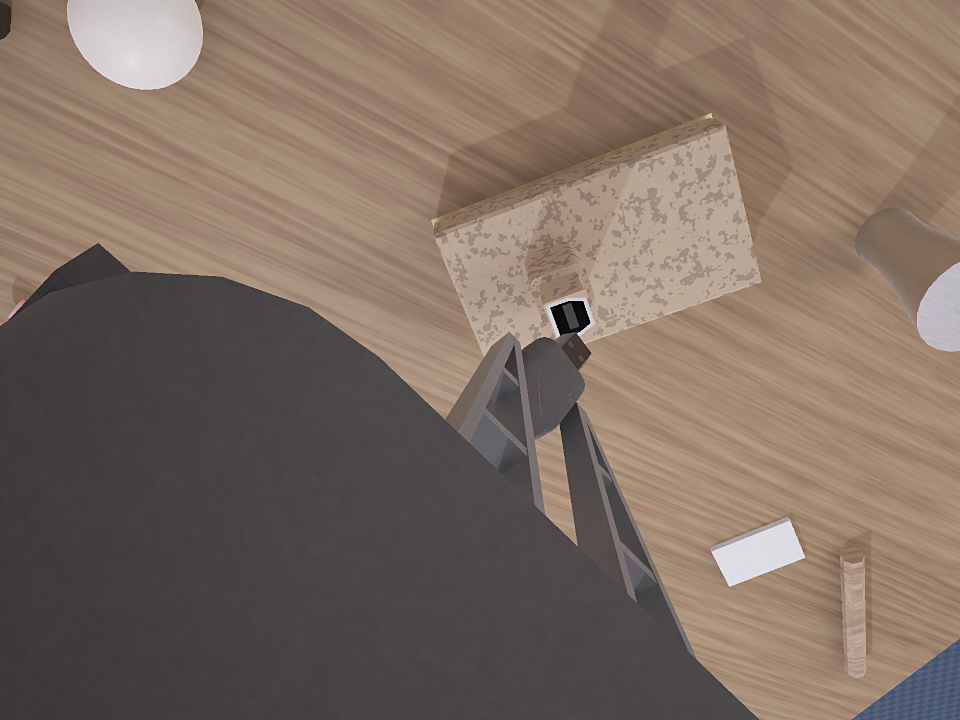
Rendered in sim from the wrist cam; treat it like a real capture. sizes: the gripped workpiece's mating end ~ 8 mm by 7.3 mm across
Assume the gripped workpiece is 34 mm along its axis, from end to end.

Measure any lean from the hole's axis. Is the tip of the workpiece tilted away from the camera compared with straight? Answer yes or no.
yes
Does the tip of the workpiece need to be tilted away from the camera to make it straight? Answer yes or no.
no
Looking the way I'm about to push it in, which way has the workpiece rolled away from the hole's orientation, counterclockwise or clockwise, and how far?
Counterclockwise, 21°.
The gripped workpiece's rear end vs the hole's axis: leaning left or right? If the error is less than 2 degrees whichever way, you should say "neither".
Left
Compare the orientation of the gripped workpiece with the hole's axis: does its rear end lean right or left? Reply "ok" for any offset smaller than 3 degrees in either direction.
Left
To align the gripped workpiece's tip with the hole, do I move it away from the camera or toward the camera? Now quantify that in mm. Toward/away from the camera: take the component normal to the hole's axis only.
Toward, 0.1 mm
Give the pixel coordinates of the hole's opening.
(571, 317)
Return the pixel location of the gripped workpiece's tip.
(571, 350)
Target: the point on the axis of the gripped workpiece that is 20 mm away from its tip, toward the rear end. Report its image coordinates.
(538, 386)
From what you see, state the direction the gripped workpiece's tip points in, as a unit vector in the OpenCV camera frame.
[0.41, -0.34, 0.85]
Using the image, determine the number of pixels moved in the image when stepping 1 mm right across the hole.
4.3
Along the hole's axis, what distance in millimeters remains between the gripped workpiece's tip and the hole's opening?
16.5 mm
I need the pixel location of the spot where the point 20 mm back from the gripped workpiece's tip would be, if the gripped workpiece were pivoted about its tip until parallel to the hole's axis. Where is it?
(585, 395)
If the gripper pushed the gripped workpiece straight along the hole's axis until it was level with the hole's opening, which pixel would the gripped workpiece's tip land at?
(561, 321)
